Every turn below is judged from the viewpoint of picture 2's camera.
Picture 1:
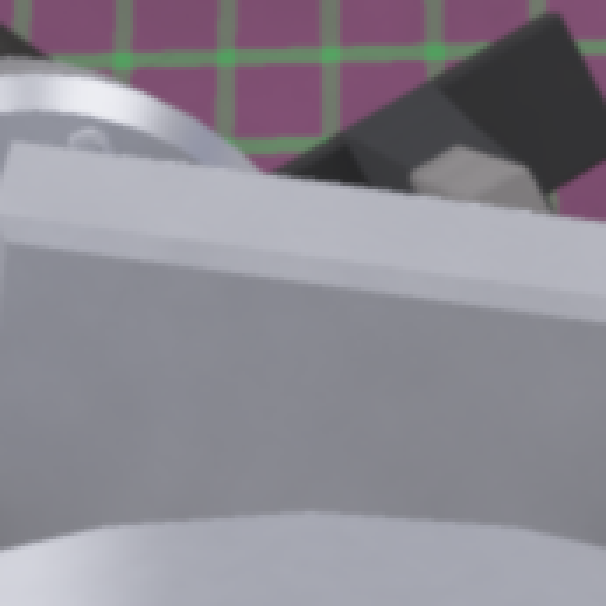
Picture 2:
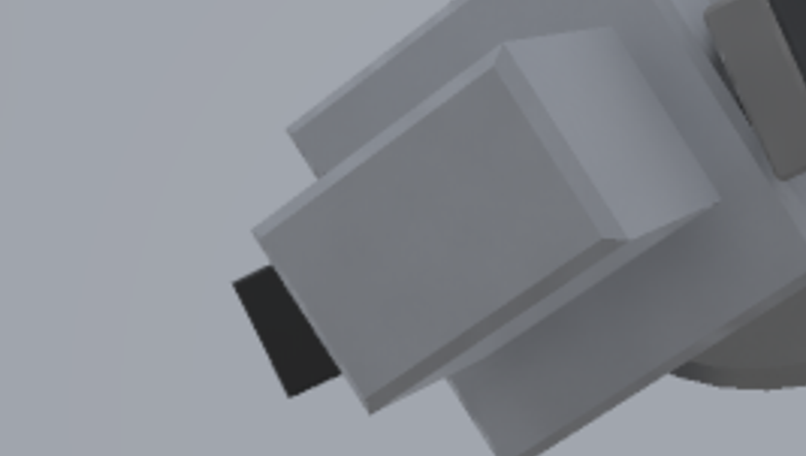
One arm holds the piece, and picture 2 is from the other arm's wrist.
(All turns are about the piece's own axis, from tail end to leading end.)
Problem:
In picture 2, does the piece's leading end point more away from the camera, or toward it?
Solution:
toward

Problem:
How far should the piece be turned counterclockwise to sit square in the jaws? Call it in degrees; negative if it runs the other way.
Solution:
-8.6
